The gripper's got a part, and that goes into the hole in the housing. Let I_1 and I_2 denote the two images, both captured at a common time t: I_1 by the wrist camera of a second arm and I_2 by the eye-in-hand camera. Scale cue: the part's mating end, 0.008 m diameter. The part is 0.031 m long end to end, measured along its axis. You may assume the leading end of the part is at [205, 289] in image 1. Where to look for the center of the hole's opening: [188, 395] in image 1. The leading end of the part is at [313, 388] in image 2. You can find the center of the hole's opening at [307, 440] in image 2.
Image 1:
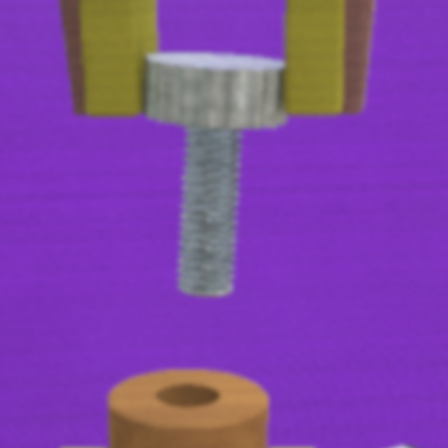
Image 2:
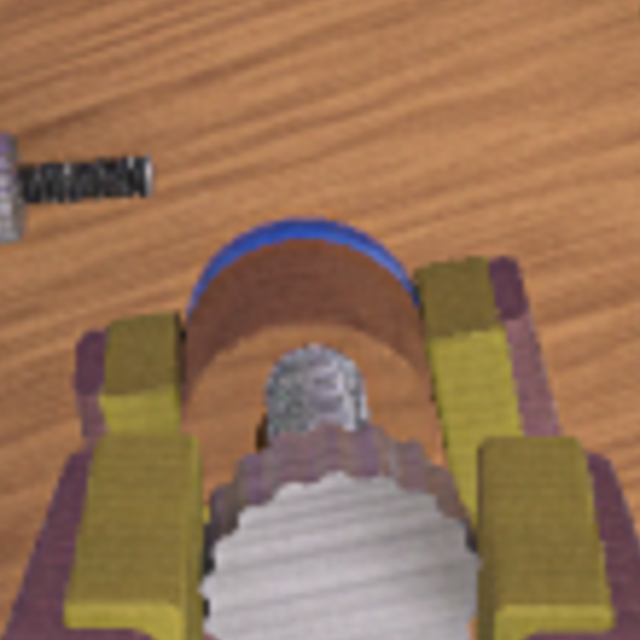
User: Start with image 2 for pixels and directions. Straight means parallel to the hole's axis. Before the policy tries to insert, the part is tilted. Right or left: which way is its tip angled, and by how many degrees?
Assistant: Left, 3 degrees

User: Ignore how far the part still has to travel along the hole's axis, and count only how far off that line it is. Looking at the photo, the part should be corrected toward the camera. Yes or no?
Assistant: No

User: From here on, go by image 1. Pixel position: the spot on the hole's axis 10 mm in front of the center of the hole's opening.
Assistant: [188, 324]

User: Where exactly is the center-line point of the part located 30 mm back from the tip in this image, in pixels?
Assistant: [217, 65]

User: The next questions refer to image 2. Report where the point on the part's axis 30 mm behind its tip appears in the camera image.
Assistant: [342, 591]

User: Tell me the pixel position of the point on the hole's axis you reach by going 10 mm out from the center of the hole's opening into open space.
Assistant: [309, 499]

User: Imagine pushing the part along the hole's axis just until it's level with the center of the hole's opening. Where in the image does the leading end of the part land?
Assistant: [311, 322]

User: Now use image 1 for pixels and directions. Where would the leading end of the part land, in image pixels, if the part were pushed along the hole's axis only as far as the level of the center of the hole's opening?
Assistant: [204, 368]

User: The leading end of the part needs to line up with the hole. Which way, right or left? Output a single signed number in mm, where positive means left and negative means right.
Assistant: +2.3

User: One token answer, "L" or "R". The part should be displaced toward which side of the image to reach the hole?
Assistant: L
